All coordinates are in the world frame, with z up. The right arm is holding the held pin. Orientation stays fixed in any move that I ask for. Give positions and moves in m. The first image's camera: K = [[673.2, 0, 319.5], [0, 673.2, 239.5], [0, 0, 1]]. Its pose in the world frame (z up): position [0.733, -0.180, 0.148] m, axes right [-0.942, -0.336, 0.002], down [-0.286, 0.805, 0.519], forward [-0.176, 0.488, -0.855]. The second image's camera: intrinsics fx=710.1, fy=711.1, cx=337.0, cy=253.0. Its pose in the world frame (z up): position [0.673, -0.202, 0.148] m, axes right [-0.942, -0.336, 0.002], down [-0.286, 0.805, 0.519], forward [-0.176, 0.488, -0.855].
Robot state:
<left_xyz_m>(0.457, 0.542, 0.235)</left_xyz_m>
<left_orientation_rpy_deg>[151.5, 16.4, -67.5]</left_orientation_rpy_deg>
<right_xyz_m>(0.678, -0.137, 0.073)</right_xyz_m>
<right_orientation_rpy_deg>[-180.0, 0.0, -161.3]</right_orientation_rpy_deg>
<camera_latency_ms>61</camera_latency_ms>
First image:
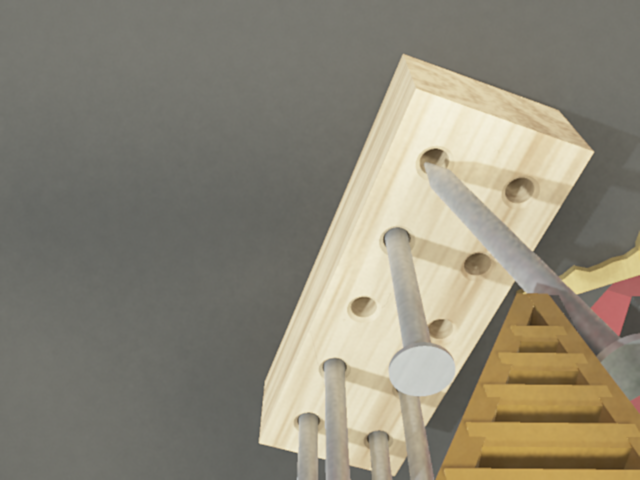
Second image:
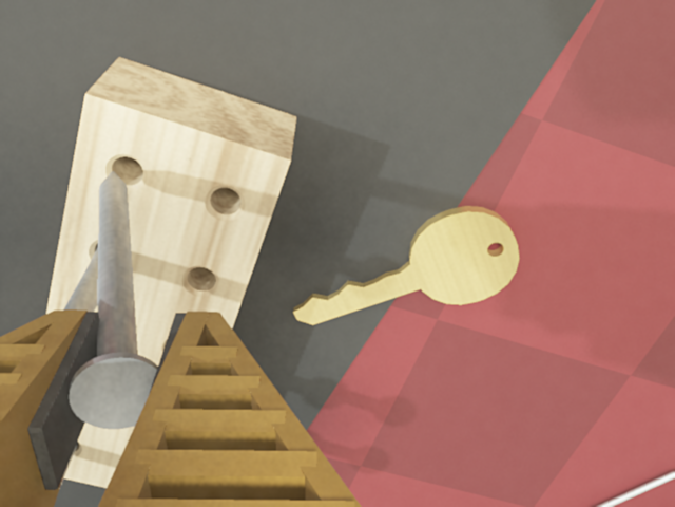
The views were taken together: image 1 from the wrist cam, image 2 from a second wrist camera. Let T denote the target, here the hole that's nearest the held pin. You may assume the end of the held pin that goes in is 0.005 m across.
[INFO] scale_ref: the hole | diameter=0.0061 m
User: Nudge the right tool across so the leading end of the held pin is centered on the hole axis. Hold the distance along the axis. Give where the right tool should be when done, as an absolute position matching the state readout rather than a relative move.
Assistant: (0.676, -0.137, 0.073)
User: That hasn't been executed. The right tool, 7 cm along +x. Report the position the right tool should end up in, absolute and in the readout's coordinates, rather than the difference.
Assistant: (0.748, -0.137, 0.073)
